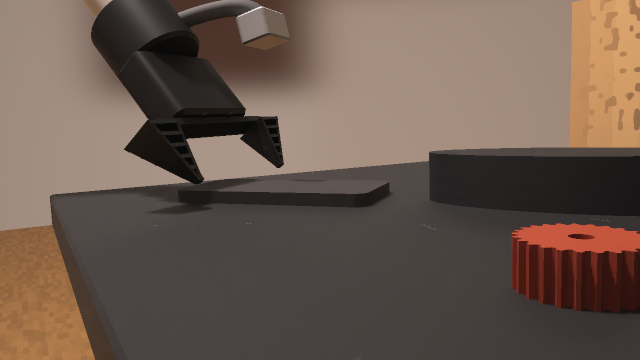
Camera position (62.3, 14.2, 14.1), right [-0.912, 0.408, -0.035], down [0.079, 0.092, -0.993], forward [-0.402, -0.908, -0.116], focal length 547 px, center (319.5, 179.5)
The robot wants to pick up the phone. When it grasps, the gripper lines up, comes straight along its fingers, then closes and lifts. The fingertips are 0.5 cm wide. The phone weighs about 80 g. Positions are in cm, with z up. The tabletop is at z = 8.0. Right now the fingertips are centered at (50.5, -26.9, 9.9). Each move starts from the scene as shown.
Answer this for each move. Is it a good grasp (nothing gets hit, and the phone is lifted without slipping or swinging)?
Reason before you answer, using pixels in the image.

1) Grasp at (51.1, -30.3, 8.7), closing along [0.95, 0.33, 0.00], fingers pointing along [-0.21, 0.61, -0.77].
Open fingertips: (168, 192) and (276, 178)
Their height above the table: 0.7 cm
Way in: clear.
The fingers overlap it by 0.5 cm from their tips.
They meet a corner or a slope.
That's too steep for friction to hold.
Answer: No

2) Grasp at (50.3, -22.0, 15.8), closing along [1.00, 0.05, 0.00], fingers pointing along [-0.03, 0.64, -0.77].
Open fingertips: (186, 94) and (330, 92)
Their height above the table: 7.8 cm
Way in: clear.
Between the pads: nothing. They close 10.5 cm to the side of it.
Answer: No

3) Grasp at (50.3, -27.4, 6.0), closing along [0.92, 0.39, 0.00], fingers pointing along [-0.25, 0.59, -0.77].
Open fingertips: (192, 232) and (295, 210)
Their height above the table: -2.0 cm
Way in: a finger hits the table at (280, 187).
Answer: No

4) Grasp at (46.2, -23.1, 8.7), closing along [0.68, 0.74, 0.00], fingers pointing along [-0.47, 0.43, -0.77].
Open fingertips: (290, 200) and (336, 180)
Their height above the table: 0.7 cm
Way in: clear.
The fingers overlap it by 0.5 cm from their tips.
Width at the pads: 7.2 cm
Once gripped, the pads press on it head-on.
Weight: about 80 g
Center of mass: (284, 191)
The pads can hold that.
Answer: Yes

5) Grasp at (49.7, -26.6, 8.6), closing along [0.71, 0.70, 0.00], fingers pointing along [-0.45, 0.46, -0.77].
Open fingertips: (221, 199) and (284, 180)
Their height above the table: 0.6 cm
Way in: clear.
The fingers overlap it by 0.6 cm from their tips.
Width at the pads: 7.2 cm
Once gripped, the pads press on it head-on.
Weight: about 80 g
Center of mass: (284, 191)
The pads can hold that.
Answer: Yes
